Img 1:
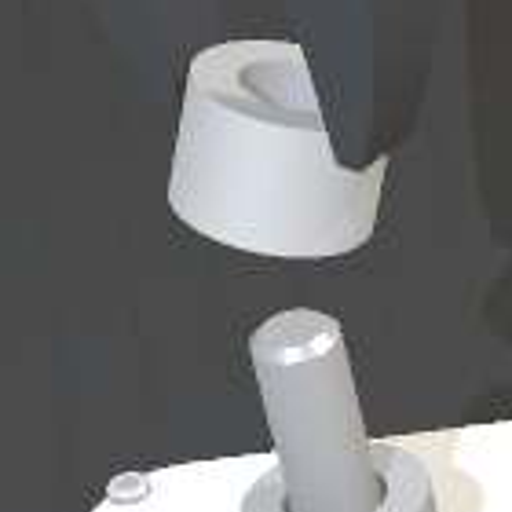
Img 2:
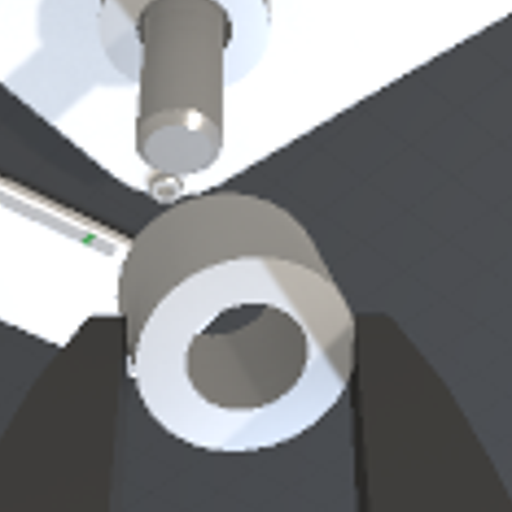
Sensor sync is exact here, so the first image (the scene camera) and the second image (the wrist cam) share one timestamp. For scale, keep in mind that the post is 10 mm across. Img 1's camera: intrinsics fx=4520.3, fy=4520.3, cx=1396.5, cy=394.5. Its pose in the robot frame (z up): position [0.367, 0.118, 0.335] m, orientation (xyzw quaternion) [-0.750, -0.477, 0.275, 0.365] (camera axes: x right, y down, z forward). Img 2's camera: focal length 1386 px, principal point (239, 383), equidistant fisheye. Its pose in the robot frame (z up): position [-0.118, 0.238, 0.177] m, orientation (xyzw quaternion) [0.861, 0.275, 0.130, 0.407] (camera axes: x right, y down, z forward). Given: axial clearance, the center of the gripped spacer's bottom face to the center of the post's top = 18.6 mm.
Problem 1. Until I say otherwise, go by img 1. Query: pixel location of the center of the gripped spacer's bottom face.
(270, 211)

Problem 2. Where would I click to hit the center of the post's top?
(292, 328)

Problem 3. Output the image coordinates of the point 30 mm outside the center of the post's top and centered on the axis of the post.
(234, 97)

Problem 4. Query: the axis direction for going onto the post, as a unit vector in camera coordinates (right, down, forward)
[0.06, 0.81, 0.58]

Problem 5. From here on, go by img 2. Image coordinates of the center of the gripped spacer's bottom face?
(218, 286)

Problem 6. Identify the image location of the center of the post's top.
(178, 149)

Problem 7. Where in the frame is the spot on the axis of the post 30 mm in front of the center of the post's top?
(169, 349)

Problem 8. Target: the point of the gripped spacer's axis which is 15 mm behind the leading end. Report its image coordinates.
(247, 357)

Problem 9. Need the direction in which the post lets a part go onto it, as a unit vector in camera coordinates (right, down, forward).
[0.00, -0.77, 0.63]

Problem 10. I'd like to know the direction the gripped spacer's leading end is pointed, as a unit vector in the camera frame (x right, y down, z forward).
[-0.19, -0.52, 0.83]

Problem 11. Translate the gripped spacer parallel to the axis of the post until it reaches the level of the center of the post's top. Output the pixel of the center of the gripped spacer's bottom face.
(220, 168)

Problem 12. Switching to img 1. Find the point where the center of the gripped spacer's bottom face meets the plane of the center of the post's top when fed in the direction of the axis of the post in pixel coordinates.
(306, 353)

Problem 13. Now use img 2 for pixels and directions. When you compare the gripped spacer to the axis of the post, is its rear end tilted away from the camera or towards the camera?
Towards

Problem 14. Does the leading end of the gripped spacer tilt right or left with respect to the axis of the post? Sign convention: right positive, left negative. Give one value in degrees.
-10

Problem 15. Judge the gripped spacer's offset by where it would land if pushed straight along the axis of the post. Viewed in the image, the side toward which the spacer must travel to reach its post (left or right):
Left

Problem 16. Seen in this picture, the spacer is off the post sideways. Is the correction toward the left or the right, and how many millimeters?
Toward the left, 4.8 mm

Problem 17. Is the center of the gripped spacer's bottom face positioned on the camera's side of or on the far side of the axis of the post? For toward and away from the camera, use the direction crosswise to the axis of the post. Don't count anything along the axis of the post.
Far side
